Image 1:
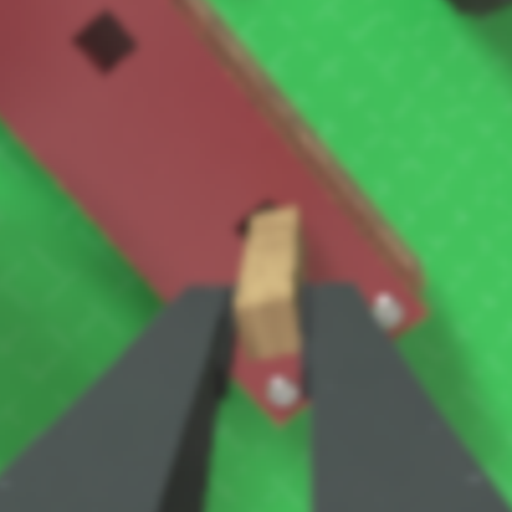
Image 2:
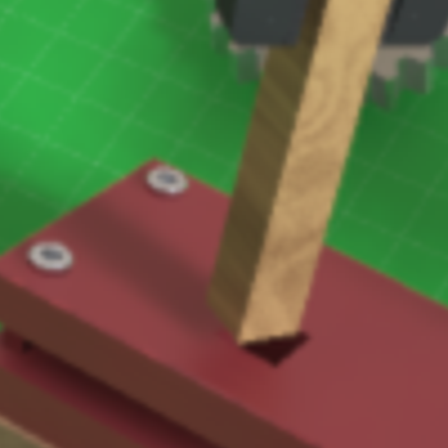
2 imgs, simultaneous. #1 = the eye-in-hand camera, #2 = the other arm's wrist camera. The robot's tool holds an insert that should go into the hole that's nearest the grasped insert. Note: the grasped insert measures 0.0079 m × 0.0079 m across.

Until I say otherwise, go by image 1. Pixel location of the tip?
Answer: [279, 232]

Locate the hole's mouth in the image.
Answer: [265, 230]

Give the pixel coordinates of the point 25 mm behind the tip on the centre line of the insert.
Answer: [274, 273]

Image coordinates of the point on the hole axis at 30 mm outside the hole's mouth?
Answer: [260, 282]

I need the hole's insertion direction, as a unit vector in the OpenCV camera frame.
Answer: [0.00, -0.36, 0.93]

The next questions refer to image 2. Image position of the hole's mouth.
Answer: [264, 335]

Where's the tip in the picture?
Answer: [250, 316]

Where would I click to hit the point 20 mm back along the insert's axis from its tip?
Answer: [289, 172]

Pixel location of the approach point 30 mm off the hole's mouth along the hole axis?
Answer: [318, 117]

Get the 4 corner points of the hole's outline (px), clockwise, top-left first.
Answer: [215, 334], [252, 305], [312, 337], [276, 367]

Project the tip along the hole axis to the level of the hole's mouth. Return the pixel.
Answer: [245, 339]

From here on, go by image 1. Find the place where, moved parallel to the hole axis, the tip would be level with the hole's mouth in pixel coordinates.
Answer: [279, 227]

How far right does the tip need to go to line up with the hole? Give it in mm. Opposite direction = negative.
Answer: -2

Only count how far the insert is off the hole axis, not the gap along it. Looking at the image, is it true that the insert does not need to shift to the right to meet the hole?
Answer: Yes

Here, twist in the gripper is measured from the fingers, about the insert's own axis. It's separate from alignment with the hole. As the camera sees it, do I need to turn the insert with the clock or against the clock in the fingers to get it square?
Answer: with

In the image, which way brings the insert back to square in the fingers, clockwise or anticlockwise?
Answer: clockwise

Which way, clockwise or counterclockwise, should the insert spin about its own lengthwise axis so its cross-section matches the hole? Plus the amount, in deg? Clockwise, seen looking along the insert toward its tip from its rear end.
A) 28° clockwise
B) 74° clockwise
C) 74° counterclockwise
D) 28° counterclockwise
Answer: D

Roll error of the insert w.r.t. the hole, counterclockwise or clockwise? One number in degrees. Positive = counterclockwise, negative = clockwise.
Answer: -28

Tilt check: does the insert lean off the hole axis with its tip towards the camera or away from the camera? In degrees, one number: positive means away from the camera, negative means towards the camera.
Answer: 1

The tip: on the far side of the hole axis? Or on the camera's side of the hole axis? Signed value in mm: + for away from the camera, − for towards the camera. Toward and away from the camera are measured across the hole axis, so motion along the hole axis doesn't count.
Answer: -1
